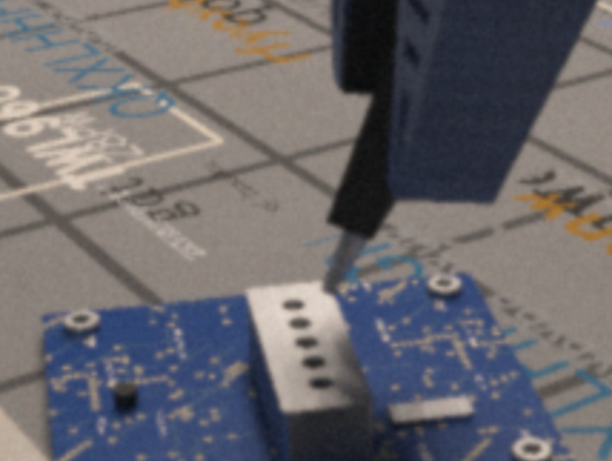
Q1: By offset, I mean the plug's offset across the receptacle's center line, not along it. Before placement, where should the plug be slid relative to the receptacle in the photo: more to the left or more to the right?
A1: It should be slid more to the left.
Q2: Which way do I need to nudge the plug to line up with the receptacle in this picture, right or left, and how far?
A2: Left, 5 mm
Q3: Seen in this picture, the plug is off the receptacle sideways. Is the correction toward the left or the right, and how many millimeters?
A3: Toward the left, 5 mm
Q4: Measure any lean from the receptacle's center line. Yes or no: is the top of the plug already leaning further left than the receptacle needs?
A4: no
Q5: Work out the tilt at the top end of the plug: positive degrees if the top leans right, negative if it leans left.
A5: +20°
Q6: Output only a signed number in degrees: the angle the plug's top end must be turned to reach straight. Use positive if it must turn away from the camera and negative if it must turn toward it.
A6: -6
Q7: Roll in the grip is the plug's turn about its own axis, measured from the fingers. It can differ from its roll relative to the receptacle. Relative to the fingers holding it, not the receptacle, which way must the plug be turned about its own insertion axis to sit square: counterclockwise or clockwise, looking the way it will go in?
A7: Counterclockwise
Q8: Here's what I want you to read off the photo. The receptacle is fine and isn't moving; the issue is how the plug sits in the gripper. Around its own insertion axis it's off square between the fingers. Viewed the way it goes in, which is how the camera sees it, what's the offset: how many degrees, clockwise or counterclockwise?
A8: 24 degrees clockwise
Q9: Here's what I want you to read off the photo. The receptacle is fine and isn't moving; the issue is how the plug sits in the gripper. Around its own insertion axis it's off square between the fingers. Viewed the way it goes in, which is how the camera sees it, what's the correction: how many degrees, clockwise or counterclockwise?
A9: 24 degrees counterclockwise
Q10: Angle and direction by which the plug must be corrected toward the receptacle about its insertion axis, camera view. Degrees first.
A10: 24° counterclockwise
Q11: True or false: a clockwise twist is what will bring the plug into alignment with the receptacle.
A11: False
